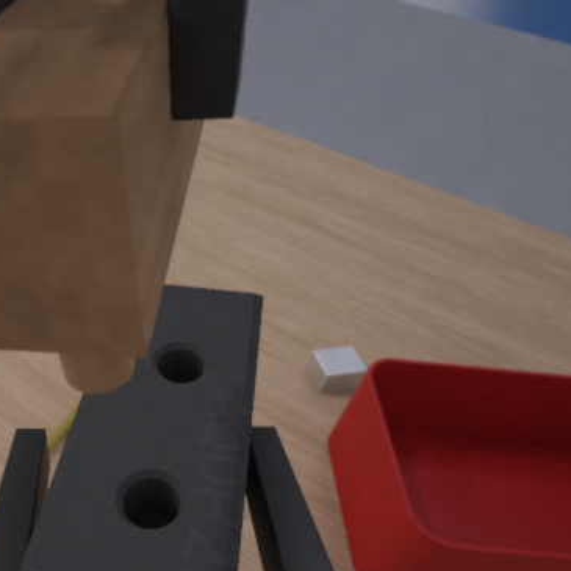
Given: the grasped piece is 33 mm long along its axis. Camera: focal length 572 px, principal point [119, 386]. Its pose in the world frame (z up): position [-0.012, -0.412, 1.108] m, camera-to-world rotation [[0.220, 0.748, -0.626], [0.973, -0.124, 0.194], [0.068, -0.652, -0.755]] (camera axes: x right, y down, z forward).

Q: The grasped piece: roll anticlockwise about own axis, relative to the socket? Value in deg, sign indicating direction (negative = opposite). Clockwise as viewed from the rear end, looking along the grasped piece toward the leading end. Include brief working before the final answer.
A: Across its leading end, its midline runs from [95, 291] to [154, 293]
Matched to the socket, that would run from [96, 291] to [154, 293]
So it's rolled about 1° anticlockwise
So: 1
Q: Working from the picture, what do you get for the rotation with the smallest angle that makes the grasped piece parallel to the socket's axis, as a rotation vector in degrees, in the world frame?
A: [-4, 2, 0]
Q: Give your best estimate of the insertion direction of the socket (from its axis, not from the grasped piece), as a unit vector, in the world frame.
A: [0.06, 0.10, -0.99]
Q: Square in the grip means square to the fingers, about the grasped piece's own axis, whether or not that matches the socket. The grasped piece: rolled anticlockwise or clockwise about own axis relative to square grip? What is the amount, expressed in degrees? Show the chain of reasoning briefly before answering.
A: Across its leading end, its midline runs from [95, 291] to [154, 293]
Square in the fingers, that would run from [95, 291] to [154, 293]
So it's rolled about 0°
So: 0 degrees
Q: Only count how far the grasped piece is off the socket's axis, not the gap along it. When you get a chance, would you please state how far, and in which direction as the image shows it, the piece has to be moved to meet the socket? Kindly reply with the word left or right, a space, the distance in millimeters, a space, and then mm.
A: right 6.1 mm
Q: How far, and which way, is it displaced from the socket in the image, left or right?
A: 6.1 mm left
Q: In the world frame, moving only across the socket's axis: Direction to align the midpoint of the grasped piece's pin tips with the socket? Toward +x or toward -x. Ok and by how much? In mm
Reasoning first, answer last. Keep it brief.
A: Move to the right ≈ 6.1 mm, along [0.25, 0.96, 0.11]
Move further from the camera ≈ 0.2 mm, along [-0.97, 0.25, -0.03]
x: 6.1 × 0.25 + 0.2 × -0.97 = 1.3 mm
So: 1.3 mm +x
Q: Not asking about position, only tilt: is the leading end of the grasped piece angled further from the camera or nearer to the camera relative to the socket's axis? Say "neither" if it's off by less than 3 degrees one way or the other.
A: neither
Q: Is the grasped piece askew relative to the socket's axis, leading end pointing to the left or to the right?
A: right
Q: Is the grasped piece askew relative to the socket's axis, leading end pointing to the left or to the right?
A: right
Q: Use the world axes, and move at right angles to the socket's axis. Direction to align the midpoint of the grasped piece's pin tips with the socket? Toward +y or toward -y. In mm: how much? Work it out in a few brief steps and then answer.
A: Move to the right ≈ 6.1 mm, along [0.25, 0.96, 0.11]
Move further from the camera ≈ 0.2 mm, along [-0.97, 0.25, -0.03]
y: 6.1 × 0.96 + 0.2 × 0.25 = 5.9 mm
So: 5.9 mm +y
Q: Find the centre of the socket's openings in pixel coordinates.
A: [167, 423]
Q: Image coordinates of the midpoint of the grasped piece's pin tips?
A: [124, 292]
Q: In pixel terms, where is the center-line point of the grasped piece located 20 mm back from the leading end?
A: [104, 141]
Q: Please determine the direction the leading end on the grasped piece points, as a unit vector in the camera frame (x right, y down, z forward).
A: [0.12, 0.69, 0.71]
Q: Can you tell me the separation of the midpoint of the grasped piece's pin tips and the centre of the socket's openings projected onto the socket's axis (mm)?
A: 28.1
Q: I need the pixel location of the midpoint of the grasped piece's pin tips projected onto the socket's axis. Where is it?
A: [171, 290]
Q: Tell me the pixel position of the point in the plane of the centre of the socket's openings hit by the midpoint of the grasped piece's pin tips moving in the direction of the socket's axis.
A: [131, 425]
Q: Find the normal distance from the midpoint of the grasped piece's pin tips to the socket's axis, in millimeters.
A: 6.1
